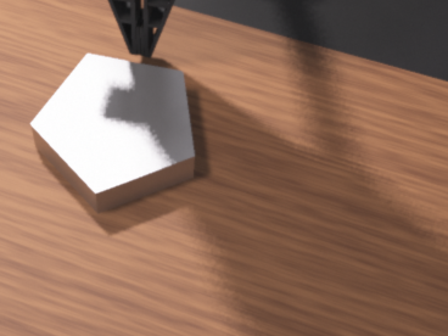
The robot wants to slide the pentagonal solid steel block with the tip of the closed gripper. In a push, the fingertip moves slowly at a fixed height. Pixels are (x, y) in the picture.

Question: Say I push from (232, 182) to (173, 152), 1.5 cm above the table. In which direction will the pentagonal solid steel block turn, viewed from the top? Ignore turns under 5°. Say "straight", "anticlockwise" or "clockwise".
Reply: straight
